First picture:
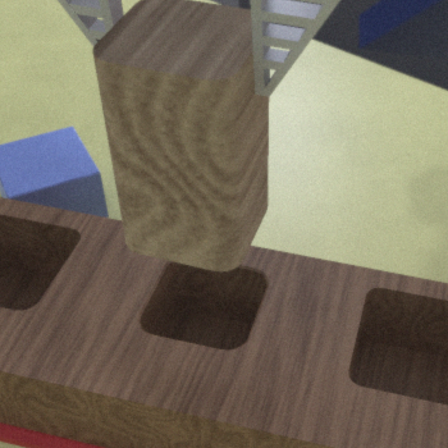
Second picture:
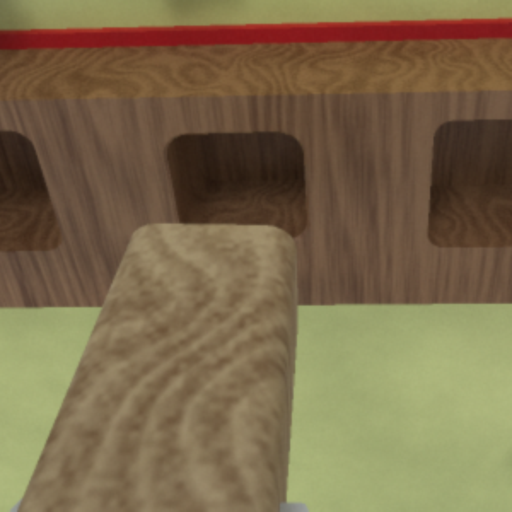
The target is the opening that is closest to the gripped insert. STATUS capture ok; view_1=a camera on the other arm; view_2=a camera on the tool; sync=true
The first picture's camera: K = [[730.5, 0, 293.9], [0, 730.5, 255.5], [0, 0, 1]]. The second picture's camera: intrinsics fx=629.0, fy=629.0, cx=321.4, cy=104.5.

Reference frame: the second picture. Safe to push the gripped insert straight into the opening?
No. Roll the gripped insert 2° anticlockwise, as seen from its tail end. Then slide it straight in.
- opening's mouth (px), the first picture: (205, 299)
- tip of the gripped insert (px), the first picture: (198, 222)
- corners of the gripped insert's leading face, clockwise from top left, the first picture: (166, 175), (273, 197), (235, 276), (117, 249)
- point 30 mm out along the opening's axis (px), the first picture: (200, 233)
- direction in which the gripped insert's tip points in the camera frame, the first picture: [-0.03, 0.72, 0.70]
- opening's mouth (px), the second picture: (238, 191)
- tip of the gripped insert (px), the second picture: (217, 286)
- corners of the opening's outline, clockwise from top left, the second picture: (162, 135), (302, 133), (308, 241), (182, 242)
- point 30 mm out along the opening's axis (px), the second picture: (221, 271)
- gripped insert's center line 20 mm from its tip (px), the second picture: (200, 362)
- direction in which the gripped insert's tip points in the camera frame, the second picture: [0.02, -0.49, 0.87]
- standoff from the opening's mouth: 34.5 mm
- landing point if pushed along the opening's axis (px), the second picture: (238, 191)
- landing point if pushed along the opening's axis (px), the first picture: (204, 299)
